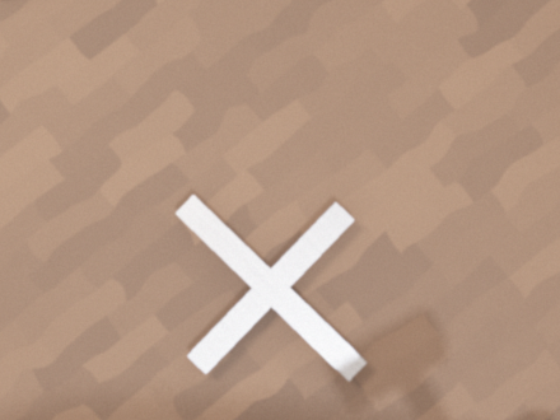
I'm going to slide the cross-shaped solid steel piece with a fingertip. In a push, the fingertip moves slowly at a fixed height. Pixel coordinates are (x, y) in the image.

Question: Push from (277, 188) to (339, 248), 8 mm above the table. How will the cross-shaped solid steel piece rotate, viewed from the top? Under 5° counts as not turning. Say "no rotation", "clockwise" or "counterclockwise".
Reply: clockwise
